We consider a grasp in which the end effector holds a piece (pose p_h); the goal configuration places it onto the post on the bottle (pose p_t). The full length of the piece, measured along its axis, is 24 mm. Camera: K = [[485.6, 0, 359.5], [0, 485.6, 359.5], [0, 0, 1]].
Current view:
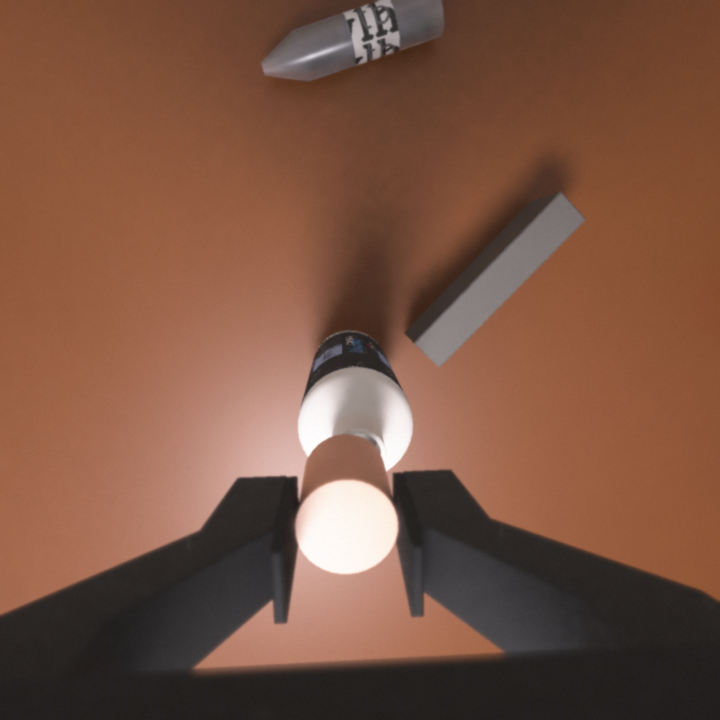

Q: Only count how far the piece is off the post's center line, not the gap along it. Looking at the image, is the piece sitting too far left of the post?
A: Yes
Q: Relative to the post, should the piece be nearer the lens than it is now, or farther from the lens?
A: Farther
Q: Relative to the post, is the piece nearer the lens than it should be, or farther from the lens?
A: Nearer
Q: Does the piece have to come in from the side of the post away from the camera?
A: No
